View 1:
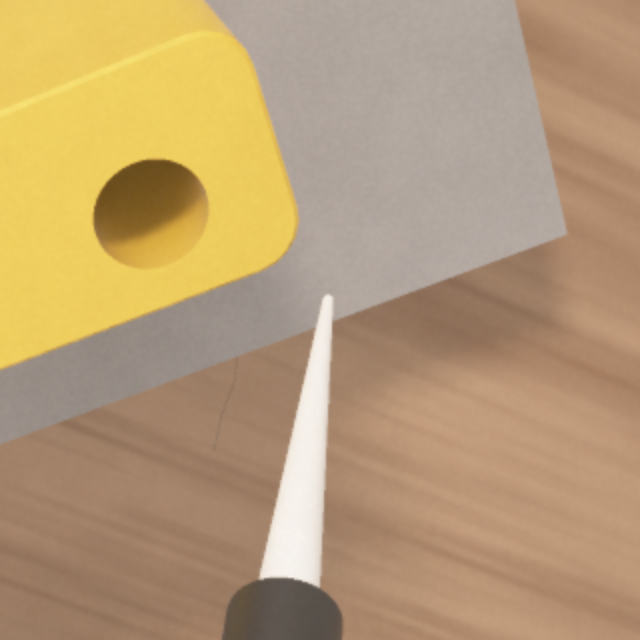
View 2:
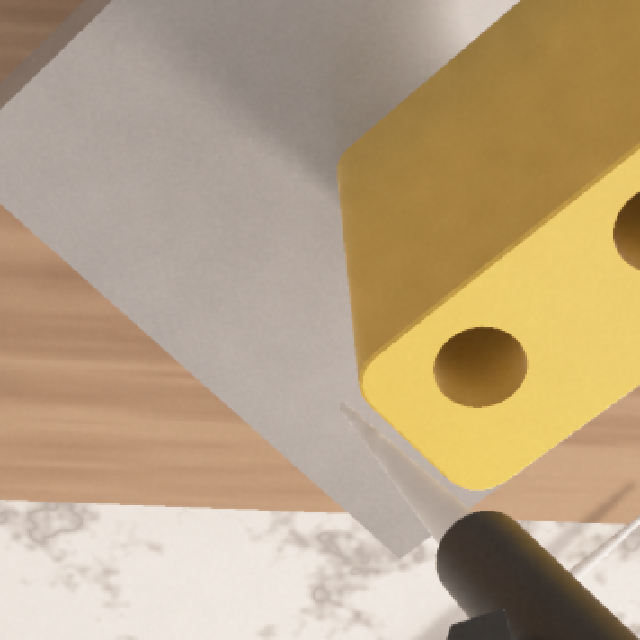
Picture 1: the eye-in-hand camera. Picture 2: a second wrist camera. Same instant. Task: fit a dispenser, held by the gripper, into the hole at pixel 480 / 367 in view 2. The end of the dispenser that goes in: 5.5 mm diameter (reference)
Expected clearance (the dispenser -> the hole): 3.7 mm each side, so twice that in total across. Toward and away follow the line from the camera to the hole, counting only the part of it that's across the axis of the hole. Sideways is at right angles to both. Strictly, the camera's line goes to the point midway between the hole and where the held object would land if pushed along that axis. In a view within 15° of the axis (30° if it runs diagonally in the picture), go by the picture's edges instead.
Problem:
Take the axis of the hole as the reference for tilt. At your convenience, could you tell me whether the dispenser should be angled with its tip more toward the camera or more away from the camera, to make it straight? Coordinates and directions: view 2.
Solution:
Toward
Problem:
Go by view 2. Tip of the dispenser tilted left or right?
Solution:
Left
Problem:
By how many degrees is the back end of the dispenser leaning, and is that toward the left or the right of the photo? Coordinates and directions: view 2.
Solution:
15°, toward the right.
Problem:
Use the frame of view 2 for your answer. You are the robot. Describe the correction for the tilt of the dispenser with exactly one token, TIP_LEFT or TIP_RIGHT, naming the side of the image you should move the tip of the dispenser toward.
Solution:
TIP_RIGHT
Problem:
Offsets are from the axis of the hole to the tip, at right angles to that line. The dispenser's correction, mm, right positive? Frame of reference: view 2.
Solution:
19.1 mm
